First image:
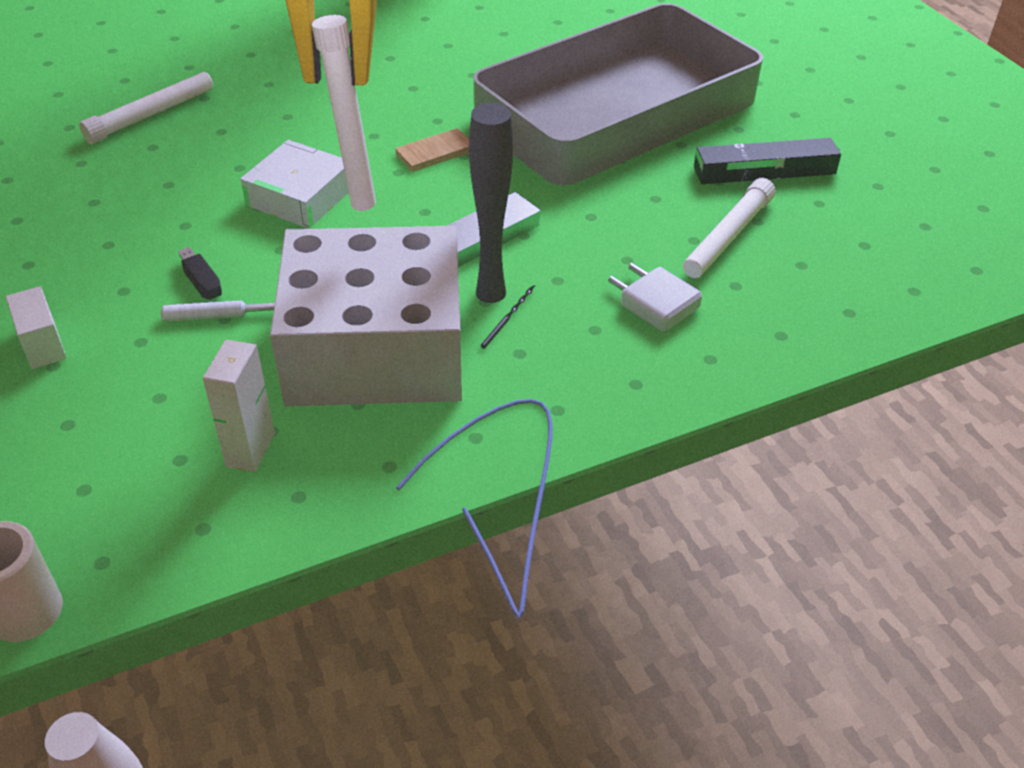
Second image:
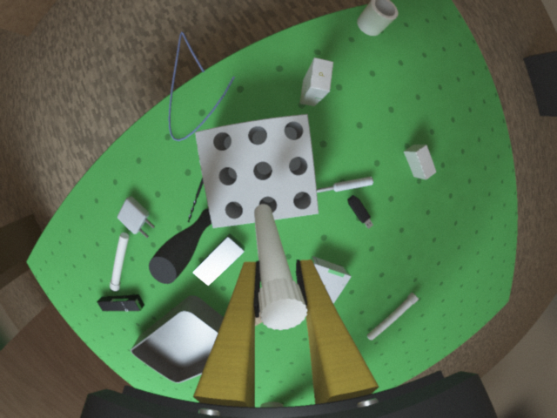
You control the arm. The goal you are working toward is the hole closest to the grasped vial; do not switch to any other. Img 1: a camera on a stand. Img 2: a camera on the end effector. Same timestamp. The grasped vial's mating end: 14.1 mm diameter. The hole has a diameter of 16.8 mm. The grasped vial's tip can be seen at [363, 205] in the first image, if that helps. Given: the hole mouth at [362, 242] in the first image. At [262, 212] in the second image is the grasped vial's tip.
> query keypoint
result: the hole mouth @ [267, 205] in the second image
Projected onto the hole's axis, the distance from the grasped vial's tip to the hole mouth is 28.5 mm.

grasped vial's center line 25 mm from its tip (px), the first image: [356, 165]
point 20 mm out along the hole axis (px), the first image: [359, 215]
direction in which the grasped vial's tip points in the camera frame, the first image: [0.08, 0.77, 0.64]
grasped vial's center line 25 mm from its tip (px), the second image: [265, 225]
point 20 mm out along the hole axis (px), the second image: [267, 211]
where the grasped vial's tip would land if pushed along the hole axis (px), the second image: [263, 203]
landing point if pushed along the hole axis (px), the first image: [367, 244]
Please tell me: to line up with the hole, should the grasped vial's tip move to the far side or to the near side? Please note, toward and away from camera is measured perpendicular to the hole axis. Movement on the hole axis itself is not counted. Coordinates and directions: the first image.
far side
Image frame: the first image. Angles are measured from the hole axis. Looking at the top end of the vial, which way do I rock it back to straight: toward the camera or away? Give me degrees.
Toward the camera, 7°
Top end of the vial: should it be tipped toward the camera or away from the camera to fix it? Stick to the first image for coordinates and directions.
toward
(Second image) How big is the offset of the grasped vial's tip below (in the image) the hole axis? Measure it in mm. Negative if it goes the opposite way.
-2
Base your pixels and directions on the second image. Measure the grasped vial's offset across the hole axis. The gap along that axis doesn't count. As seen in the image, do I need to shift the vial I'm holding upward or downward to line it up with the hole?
downward
